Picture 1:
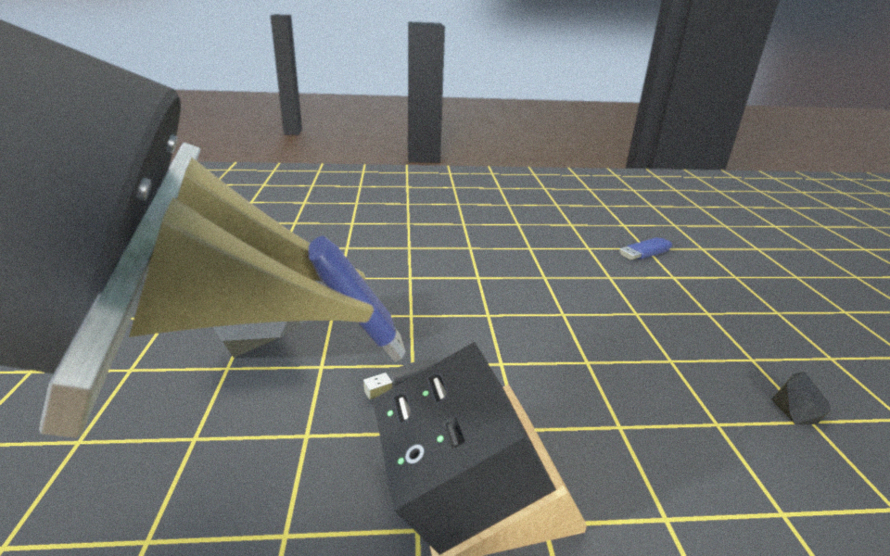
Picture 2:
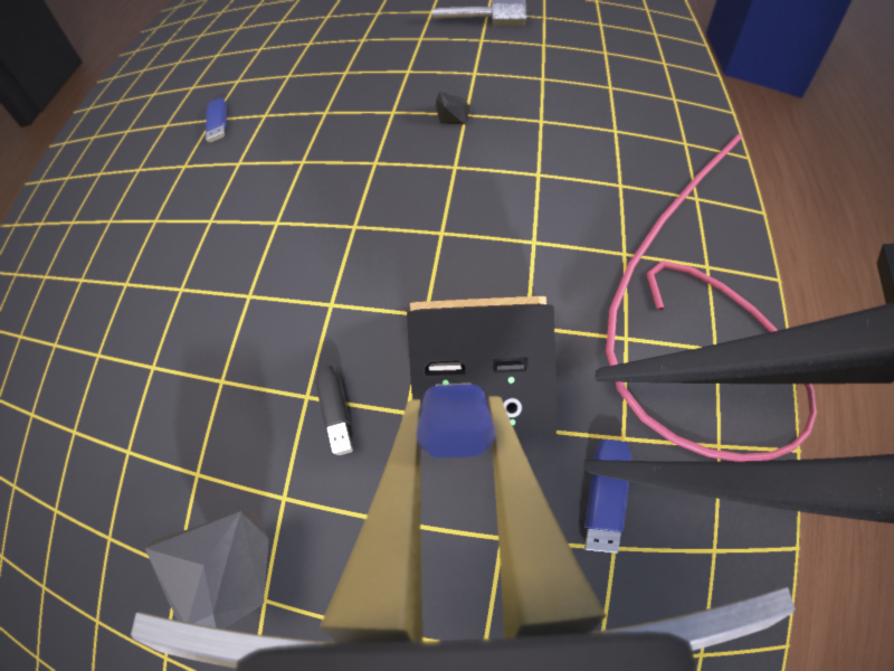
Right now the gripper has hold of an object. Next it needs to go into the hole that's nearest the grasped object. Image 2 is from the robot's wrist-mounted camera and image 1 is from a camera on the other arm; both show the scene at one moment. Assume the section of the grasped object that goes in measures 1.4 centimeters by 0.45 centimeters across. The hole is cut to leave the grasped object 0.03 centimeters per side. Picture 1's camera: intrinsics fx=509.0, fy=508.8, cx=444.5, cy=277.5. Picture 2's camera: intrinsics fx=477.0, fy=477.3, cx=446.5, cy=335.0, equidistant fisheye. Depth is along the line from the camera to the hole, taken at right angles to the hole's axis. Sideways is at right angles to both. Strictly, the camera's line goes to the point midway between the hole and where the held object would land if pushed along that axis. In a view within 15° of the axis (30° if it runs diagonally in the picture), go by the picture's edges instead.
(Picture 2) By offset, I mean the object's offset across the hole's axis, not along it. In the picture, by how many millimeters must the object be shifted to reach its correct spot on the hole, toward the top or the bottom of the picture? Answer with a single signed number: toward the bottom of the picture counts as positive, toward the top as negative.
-2.1 mm
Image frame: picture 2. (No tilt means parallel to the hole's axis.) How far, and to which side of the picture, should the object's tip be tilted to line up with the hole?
2° to the right
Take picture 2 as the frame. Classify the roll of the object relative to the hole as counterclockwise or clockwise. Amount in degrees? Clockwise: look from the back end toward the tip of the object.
1° clockwise
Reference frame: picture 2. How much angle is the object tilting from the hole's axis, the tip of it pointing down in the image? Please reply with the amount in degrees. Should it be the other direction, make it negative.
-1
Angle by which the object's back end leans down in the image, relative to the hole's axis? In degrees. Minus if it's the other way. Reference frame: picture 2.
1
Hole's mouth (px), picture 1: (437, 386)
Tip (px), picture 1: (397, 346)
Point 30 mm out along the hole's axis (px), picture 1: (400, 335)
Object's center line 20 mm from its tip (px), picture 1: (366, 308)
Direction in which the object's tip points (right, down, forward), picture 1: [0.44, 0.69, 0.57]
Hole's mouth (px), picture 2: (444, 368)
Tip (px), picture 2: (453, 390)
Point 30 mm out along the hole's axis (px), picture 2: (439, 384)
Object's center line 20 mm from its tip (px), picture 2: (454, 408)
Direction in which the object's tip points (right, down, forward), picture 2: [0.01, -0.11, 0.99]
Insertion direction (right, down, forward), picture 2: [0.05, -0.09, 1.00]
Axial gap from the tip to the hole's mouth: 29.3 mm
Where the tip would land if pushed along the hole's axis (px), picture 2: (456, 374)
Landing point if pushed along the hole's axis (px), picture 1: (435, 396)
